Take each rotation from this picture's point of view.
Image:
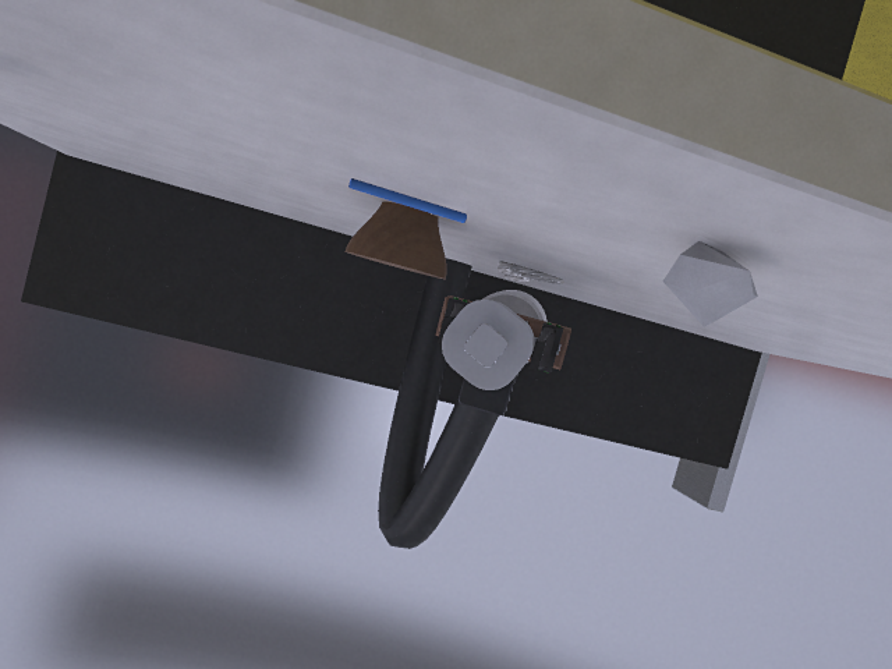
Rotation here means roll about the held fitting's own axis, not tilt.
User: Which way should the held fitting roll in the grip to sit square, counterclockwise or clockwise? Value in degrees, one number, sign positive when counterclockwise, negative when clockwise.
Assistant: 24

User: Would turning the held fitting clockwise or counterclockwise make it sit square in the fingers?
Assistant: Counterclockwise
